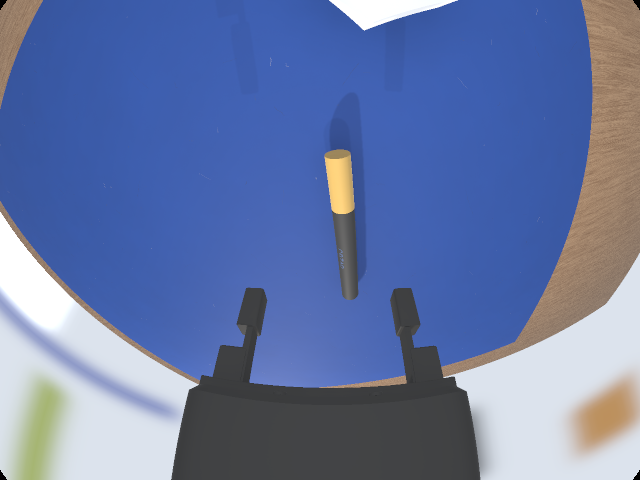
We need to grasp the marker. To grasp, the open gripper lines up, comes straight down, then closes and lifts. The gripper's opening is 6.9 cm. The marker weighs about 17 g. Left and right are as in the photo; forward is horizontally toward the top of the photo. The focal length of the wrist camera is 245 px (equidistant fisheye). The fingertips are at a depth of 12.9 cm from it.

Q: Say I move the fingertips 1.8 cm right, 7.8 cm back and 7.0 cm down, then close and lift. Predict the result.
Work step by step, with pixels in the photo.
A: Open fingertips: (309, 284) and (380, 283)
Their height above the table: 0.3 cm
Way in: clear.
The fingers overlap it by 1.3 cm from their tips.
Width at the pads: 1.6 cm
Once gripped, the pads press on it head-on.
Weight: about 17 g
Center of mass: (345, 239), 6.2 cm horizontally from the middle of where it's gripped
The pads can hold that.
Answer: It's held firmly, and lifts cleanly.
